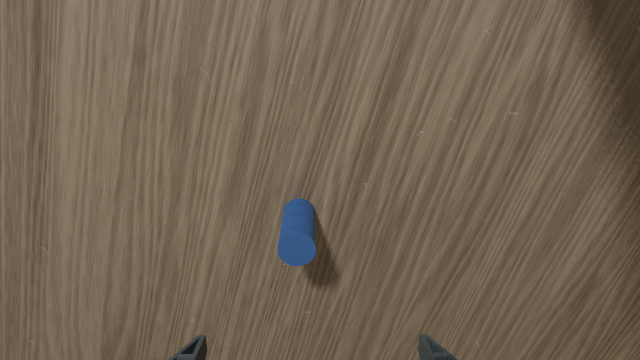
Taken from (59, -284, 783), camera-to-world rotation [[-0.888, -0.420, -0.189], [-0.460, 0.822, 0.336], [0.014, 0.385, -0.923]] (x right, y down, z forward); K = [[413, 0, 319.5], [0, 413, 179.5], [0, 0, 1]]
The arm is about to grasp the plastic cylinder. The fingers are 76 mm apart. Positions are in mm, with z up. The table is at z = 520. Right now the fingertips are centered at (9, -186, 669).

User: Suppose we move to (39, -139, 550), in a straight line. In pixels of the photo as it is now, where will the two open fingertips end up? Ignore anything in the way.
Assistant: (179, 238) and (297, 238)

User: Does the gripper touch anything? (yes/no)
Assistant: yes

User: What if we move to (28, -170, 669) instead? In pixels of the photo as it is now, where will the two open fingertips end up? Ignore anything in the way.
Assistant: (141, 354) and (351, 353)
